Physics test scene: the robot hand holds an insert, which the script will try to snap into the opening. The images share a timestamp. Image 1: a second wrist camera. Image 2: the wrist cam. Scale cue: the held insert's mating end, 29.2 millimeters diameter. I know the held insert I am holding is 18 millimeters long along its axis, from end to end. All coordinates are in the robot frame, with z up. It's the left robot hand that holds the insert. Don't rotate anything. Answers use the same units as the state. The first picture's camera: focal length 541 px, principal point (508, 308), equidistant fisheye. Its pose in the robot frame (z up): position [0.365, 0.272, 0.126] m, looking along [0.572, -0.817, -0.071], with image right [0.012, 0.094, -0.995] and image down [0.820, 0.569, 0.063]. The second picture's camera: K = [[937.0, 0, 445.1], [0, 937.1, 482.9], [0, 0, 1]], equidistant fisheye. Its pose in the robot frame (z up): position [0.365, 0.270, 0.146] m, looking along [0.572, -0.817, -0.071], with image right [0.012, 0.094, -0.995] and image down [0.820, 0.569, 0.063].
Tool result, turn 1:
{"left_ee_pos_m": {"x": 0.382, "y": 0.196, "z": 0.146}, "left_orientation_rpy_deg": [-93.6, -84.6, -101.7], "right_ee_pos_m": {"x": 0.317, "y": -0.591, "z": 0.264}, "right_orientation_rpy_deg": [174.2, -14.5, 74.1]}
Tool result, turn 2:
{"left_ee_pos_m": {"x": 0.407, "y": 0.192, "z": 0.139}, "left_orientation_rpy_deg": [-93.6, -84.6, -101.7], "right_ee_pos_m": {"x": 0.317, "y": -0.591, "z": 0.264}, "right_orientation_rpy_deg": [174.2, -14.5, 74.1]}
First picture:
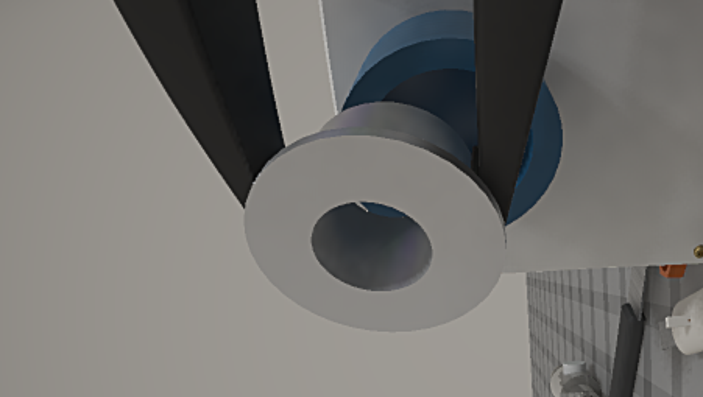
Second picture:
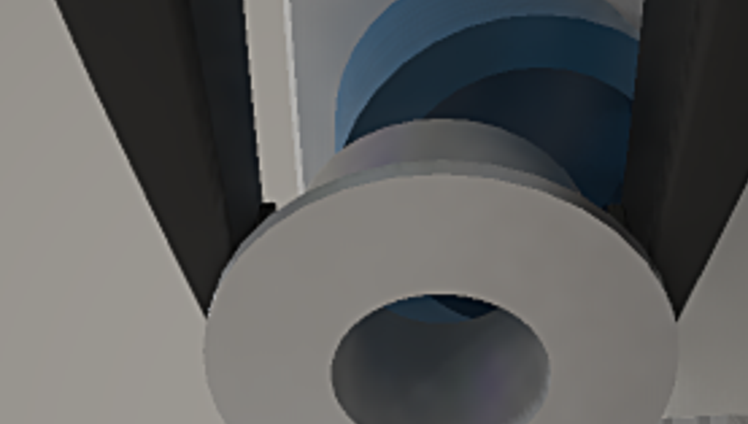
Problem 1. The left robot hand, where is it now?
{"x": 0.407, "y": 0.192, "z": 0.139}
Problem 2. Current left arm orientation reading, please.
[-93.6, -84.6, -101.7]
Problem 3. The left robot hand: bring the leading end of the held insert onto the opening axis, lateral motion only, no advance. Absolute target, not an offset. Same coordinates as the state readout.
{"x": 0.406, "y": 0.192, "z": 0.129}
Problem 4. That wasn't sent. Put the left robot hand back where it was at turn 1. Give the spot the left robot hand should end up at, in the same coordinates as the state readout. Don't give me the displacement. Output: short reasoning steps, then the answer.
Now at {"x": 0.407, "y": 0.192, "z": 0.139}
Move by {"x": -0.025, "y": 0.004, "z": 0.007}
x: 0.407 - 0.025 = 0.382
y: 0.192 + 0.004 = 0.196
z: 0.139 + 0.007 = 0.146
Final answer: {"x": 0.382, "y": 0.196, "z": 0.146}
